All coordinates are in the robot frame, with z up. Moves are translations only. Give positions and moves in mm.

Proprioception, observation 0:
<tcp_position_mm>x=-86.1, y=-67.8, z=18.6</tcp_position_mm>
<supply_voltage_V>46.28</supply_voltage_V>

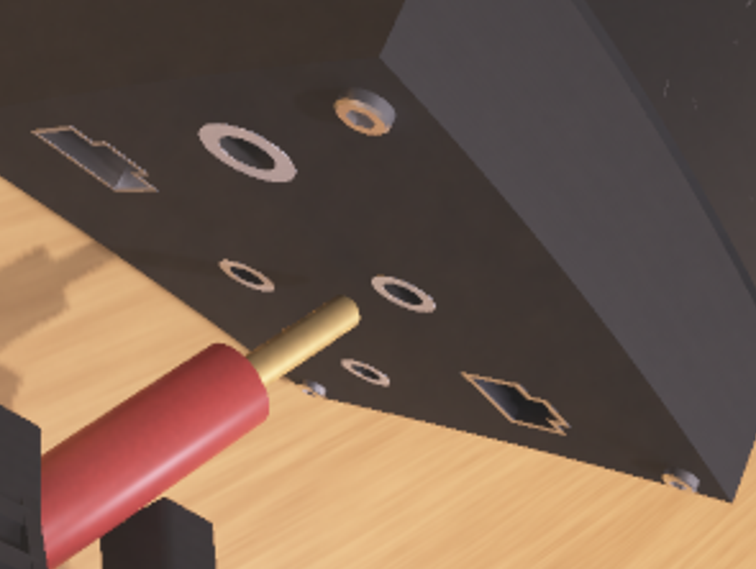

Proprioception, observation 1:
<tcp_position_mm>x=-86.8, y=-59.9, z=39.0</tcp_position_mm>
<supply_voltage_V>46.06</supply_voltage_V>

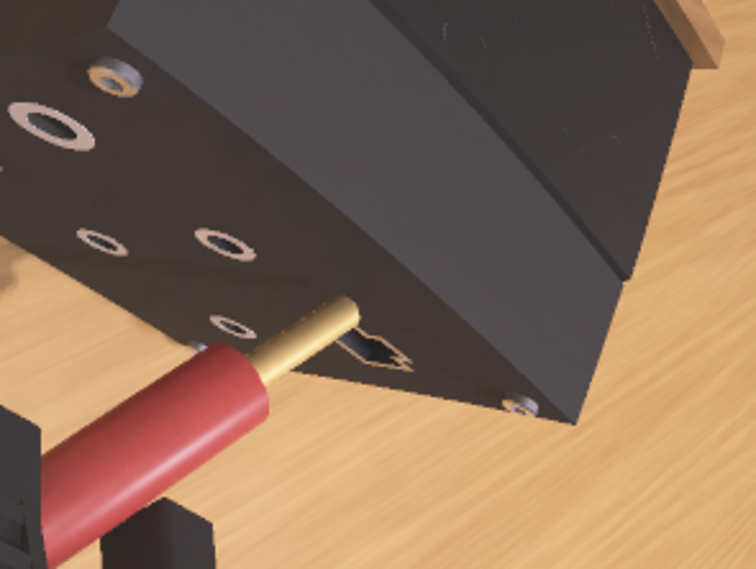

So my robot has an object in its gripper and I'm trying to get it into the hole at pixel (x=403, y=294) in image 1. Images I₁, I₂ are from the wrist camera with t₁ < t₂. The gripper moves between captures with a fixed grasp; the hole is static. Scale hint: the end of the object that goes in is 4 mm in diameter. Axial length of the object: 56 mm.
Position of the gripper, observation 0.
x=-86.1, y=-67.8, z=18.6
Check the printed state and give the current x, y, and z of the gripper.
x=-86.8, y=-59.9, z=39.0
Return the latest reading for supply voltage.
46.06 V
